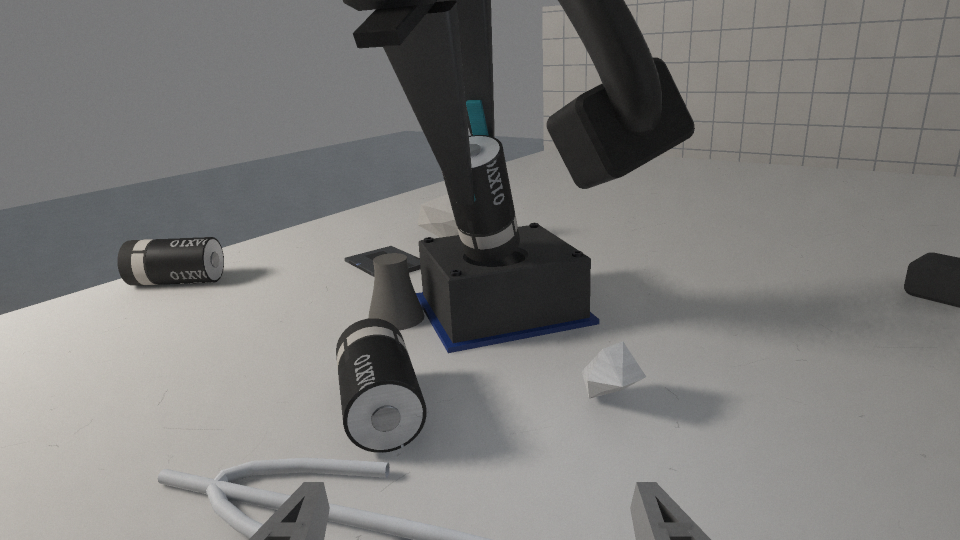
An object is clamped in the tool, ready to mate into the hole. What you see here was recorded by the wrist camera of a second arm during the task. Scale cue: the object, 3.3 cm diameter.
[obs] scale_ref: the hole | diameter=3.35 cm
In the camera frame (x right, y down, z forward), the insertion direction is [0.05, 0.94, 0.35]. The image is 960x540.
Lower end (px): x=491, y=243
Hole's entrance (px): x=495, y=255
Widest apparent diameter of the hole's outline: 59 px
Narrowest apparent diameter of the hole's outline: 19 px
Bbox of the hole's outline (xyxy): [466, 246, 525, 265]
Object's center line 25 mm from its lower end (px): x=483, y=208
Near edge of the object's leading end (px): x=493, y=262
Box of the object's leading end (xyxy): [463, 224, 520, 262]
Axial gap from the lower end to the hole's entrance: 6.4 mm
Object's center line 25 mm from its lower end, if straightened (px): x=489, y=200
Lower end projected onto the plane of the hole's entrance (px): x=491, y=253
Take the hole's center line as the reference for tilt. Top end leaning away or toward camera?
toward
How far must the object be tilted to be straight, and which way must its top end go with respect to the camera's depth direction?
21.9 degrees, top end away from the camera
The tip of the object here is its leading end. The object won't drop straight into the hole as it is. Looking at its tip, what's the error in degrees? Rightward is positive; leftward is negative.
+8.0°
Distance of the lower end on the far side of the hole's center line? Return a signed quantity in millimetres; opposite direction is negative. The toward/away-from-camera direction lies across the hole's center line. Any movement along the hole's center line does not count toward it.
3.1
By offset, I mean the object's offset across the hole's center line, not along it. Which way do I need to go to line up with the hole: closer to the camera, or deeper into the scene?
Closer to the camera.
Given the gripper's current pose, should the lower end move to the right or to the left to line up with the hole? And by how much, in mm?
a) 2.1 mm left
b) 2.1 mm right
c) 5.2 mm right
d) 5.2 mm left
b
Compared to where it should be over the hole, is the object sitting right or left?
left
